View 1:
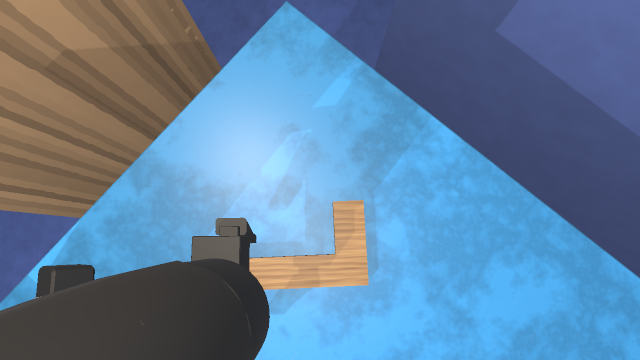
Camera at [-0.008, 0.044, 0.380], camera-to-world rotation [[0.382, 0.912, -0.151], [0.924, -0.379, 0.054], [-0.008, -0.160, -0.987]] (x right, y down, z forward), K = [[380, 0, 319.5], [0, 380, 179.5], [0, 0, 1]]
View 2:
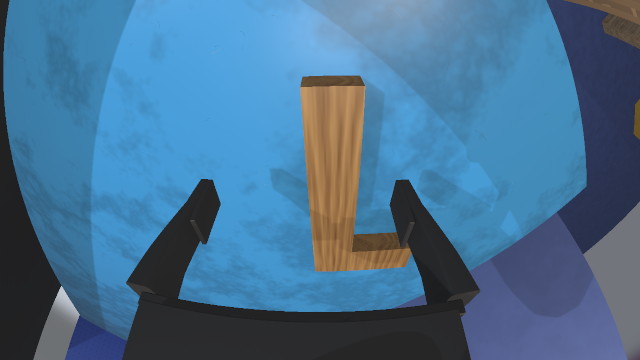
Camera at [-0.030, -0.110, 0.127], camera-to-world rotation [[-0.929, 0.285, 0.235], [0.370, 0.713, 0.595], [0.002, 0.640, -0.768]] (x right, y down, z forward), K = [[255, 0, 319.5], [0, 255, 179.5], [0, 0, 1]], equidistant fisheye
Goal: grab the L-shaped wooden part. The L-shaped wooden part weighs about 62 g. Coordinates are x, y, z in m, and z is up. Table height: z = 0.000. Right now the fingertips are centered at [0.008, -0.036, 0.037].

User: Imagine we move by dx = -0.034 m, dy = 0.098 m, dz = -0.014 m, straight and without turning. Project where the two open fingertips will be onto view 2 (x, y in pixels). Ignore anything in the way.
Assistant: [341, 257] and [448, 250]

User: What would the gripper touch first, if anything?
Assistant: Nothing

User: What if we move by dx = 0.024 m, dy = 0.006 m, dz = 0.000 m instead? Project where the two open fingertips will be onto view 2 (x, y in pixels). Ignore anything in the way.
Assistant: [192, 210] and [350, 213]

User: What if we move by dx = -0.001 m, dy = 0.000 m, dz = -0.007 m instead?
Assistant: [222, 182] and [391, 182]
